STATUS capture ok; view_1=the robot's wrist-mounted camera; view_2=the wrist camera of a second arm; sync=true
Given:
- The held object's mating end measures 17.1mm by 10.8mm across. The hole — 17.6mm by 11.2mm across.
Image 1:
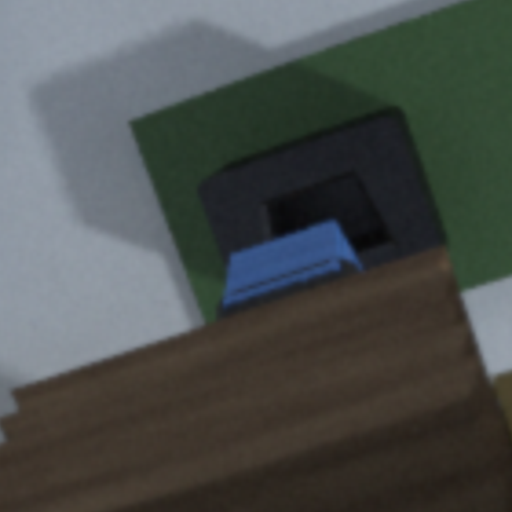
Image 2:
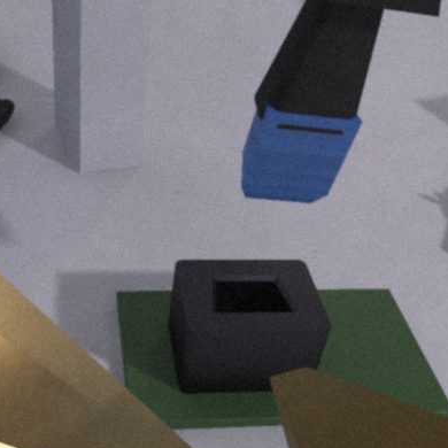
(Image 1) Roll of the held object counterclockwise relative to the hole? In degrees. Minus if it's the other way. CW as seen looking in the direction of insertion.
-1
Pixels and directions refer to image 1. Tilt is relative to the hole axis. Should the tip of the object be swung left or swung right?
It should be swung right.
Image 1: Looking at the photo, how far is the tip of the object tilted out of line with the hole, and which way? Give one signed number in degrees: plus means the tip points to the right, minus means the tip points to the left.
-7°
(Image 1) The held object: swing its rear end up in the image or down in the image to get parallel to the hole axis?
Up
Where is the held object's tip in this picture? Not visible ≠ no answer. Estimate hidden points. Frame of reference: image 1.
(297, 267)
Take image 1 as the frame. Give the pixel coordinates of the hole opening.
(321, 227)
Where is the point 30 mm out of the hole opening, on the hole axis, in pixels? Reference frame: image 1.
(294, 271)
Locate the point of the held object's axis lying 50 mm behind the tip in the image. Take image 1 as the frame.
(296, 460)
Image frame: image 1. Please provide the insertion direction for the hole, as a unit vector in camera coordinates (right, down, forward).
[0.12, -0.25, 0.96]
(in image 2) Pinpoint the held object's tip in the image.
(274, 186)
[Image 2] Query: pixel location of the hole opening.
(250, 293)
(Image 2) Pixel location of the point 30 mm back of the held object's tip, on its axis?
(330, 44)
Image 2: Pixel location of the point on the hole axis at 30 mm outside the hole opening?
(277, 174)
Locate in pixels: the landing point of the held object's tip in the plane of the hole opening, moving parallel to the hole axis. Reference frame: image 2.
(250, 293)
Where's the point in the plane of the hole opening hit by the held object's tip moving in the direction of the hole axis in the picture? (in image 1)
(321, 227)
